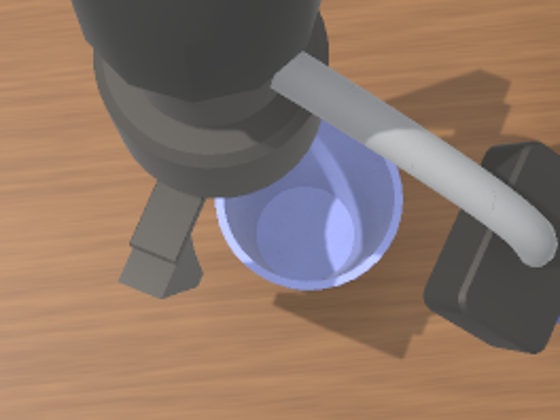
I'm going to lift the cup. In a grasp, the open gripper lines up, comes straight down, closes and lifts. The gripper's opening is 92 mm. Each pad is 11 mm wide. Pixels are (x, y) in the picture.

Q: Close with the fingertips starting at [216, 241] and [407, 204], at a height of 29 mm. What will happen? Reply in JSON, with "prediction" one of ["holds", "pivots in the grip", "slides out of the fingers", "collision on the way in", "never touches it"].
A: {"prediction": "holds"}
